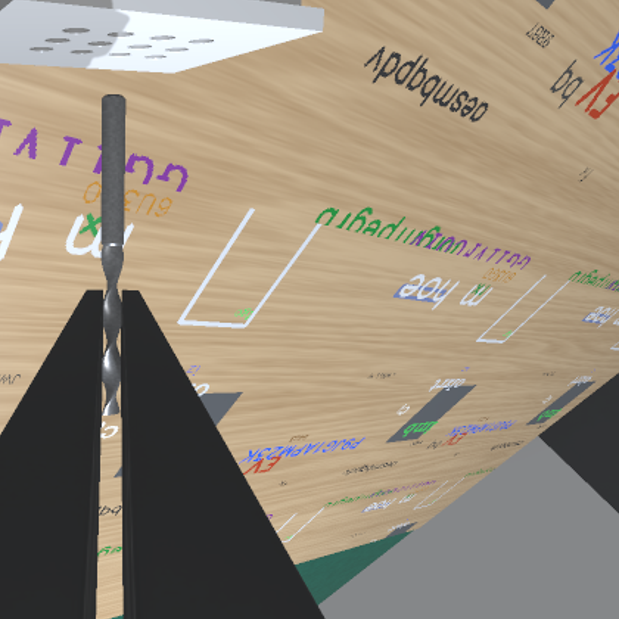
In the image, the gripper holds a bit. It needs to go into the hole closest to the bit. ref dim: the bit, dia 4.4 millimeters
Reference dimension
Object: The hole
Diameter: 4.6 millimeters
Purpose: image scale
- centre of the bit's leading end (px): (113, 96)
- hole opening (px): (120, 35)
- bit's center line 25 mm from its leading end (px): (112, 235)
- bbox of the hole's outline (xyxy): [107, 32, 133, 37]
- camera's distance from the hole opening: 11.8 cm
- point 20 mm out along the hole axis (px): (122, 154)
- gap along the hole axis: 9.8 mm
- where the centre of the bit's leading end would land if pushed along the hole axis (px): (112, 37)
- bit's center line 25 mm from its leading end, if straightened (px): (116, 234)

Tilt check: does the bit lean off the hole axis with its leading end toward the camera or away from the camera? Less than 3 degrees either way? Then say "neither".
away

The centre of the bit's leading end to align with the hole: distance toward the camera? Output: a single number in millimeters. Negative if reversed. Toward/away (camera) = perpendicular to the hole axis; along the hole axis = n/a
1.6

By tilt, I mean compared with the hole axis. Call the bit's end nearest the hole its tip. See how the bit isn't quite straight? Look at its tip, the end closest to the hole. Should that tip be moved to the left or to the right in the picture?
Left
